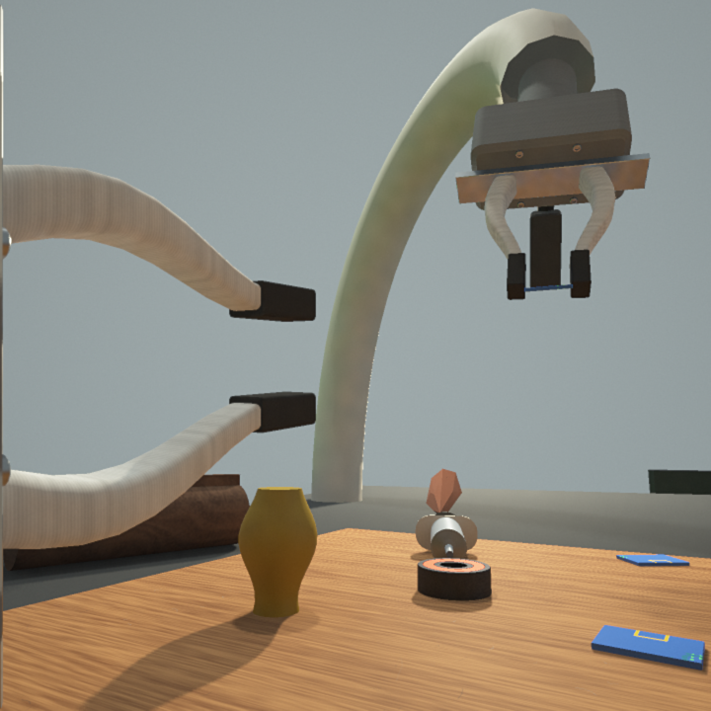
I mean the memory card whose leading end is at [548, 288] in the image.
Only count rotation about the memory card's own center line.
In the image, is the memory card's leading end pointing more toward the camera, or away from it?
Toward

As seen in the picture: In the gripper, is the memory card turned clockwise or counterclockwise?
Counterclockwise

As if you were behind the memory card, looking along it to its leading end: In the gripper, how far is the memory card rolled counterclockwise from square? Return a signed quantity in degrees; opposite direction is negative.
-3
